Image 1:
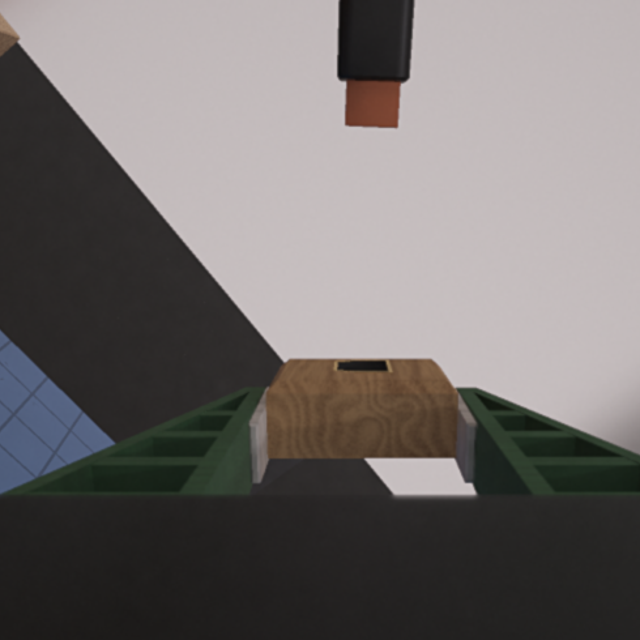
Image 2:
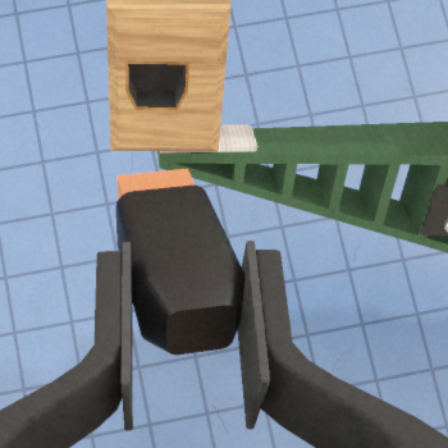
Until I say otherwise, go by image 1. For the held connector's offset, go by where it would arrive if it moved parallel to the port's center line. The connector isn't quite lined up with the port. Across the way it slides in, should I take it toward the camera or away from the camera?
toward
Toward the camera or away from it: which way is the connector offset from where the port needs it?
Away
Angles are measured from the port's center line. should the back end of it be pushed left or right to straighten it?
left
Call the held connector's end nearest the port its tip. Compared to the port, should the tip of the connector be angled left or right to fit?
Right.
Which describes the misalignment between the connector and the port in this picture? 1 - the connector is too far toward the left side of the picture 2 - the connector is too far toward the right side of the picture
2
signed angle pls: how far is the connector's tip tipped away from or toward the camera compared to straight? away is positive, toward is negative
+9.9°
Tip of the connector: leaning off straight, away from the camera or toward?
Away
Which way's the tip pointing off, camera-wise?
Away from the camera.
